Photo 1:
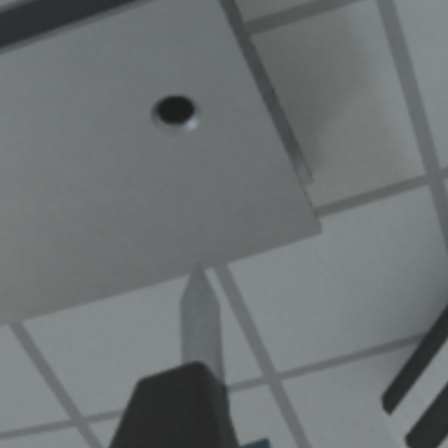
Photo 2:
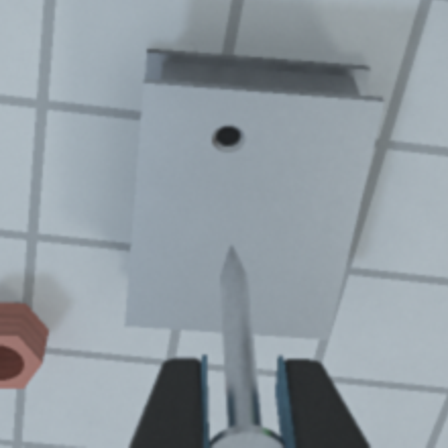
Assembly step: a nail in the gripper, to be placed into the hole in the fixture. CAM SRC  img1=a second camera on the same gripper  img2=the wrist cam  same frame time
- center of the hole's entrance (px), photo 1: [176, 114]
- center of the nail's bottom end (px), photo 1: [197, 263]
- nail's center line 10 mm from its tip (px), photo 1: [200, 326]
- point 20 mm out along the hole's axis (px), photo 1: [180, 208]
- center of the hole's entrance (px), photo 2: [228, 139]
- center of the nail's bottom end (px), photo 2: [231, 246]
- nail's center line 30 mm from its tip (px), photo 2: [244, 418]
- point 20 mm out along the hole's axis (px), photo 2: [234, 206]
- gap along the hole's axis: 32.2 mm
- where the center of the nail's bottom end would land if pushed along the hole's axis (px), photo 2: [223, 129]
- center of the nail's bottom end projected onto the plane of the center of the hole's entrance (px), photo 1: [187, 102]
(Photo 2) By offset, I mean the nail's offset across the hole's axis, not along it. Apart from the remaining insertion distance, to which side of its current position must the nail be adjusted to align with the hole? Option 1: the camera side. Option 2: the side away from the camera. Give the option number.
2
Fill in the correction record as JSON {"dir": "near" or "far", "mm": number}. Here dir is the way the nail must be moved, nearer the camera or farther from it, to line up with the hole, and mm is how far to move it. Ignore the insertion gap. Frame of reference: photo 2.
{"dir": "far", "mm": 2.5}
